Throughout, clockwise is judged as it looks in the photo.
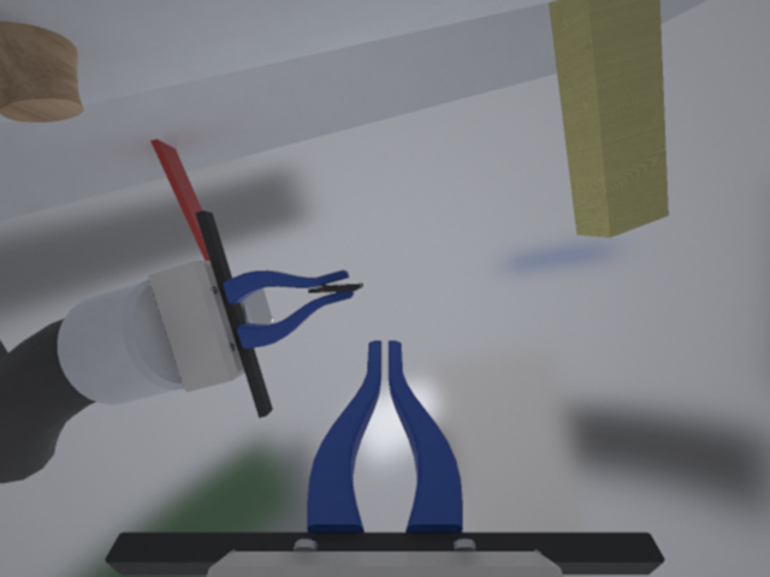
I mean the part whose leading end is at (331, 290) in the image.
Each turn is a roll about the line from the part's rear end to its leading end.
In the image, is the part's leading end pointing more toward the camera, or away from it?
toward

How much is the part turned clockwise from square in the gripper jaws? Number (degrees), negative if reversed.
12.7
